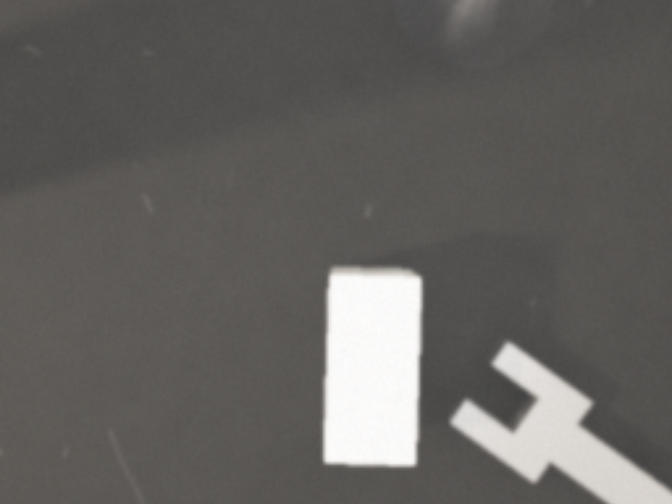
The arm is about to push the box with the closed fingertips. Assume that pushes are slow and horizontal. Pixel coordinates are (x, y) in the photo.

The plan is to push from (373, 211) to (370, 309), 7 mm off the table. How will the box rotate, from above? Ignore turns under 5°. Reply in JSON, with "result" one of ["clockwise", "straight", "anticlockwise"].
{"result": "straight"}
